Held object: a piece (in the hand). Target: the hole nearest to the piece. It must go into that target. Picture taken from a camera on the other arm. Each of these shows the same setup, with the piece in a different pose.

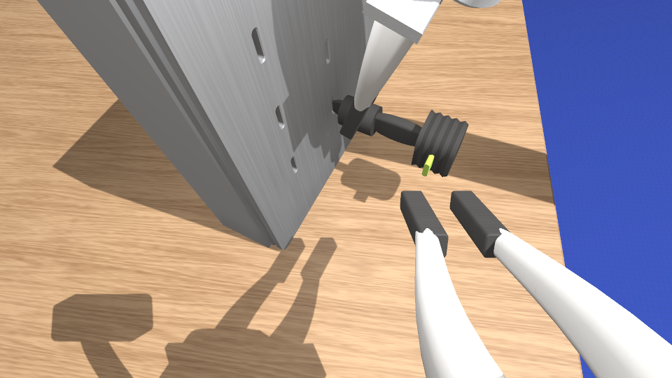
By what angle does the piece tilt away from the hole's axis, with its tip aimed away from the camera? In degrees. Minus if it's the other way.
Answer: 0.2

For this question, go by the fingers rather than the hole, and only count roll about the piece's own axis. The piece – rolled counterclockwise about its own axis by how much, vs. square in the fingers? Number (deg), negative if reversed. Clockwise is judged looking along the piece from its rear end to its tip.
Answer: 0.0

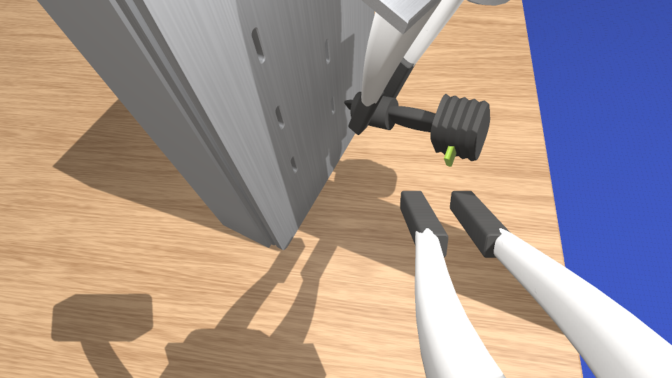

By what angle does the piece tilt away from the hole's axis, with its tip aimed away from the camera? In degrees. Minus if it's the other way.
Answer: 9.9

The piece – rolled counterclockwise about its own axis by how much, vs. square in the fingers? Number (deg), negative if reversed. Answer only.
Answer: 20.8

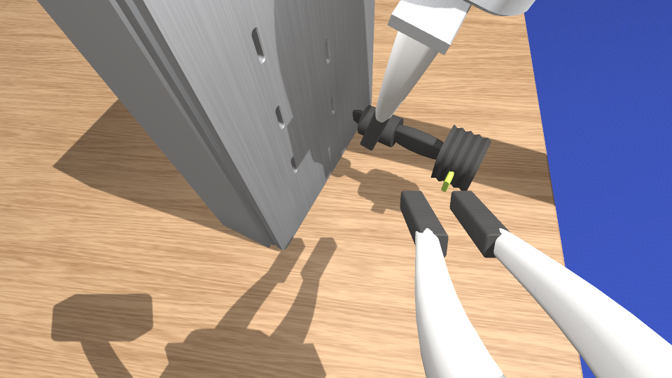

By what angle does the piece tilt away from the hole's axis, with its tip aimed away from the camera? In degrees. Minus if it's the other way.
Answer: 1.7

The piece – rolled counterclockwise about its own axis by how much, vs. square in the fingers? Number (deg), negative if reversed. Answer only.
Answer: 3.9
